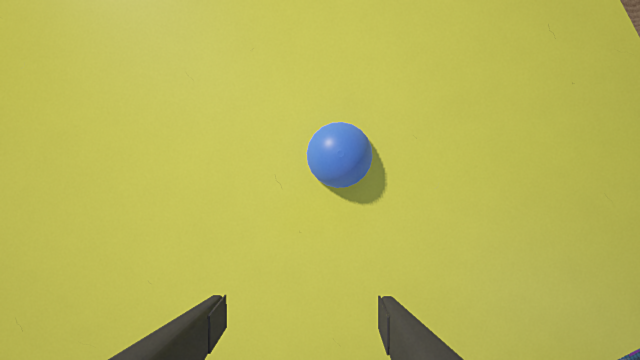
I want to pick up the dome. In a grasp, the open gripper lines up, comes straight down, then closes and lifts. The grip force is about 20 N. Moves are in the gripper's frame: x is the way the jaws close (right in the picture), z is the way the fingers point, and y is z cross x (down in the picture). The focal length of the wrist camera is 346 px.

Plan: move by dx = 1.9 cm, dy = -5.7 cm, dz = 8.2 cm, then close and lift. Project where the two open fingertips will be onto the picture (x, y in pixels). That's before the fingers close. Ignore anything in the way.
(291, 172) and (388, 172)

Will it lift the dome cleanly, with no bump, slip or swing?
No.

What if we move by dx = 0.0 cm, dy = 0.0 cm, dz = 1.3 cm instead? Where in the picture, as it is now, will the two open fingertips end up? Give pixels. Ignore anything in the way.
(235, 299) and (373, 299)

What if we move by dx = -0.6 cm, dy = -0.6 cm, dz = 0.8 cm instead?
(218, 289) and (361, 290)

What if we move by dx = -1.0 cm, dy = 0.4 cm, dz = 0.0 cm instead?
(203, 320) and (354, 321)
